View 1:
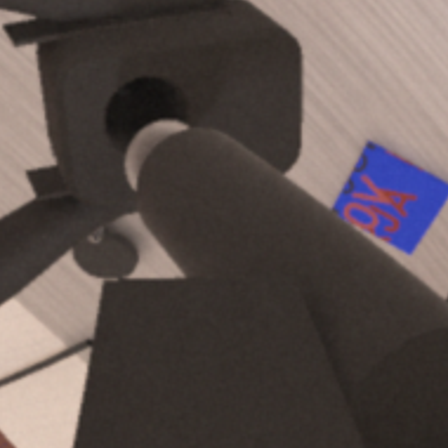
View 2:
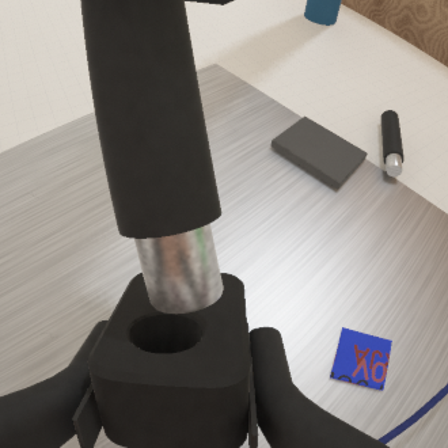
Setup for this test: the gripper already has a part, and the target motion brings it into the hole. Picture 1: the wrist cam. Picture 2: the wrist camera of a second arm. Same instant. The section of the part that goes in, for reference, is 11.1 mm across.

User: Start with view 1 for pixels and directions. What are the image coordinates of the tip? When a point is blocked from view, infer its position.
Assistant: (165, 161)

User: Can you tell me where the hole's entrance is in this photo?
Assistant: (147, 118)

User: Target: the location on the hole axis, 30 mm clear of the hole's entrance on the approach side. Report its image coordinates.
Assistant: (220, 232)

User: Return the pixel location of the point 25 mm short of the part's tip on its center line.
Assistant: (235, 227)

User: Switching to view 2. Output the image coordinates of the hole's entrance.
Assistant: (165, 330)

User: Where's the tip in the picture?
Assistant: (187, 296)

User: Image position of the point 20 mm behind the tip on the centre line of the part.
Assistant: (158, 166)

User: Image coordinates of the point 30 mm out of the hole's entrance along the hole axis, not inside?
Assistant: (155, 137)

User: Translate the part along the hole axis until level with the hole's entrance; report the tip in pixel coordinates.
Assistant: (188, 330)

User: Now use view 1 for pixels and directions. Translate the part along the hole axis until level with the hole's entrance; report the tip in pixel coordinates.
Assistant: (152, 141)

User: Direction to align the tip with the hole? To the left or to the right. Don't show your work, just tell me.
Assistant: Left

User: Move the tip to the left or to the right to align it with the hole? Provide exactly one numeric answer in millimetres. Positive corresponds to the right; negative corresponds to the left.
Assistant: -1.3

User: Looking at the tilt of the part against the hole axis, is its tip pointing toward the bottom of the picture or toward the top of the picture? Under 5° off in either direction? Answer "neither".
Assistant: Down
